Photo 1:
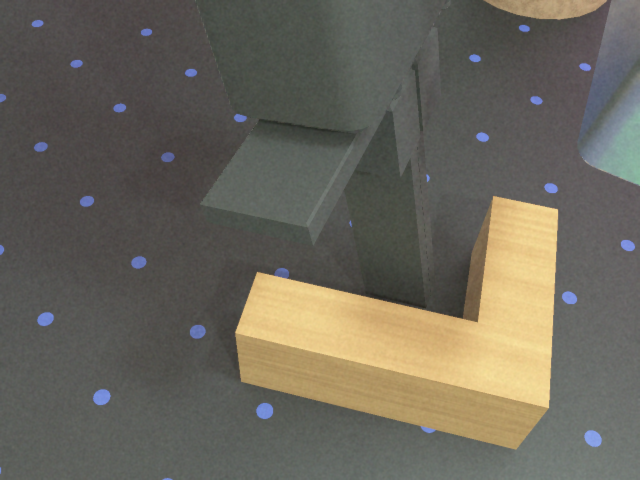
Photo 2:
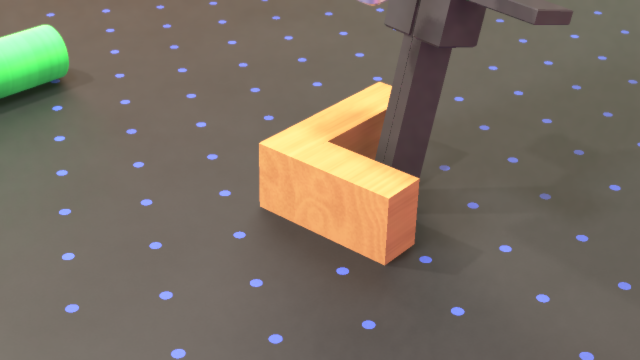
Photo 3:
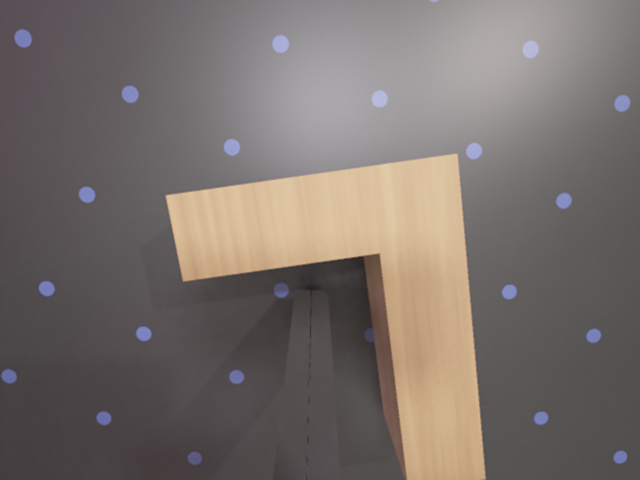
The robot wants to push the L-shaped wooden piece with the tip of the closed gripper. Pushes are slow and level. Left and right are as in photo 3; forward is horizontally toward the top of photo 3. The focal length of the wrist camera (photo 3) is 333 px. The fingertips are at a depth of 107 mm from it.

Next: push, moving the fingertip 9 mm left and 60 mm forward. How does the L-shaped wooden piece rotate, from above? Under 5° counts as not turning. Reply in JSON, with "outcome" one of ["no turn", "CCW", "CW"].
{"outcome": "CW"}
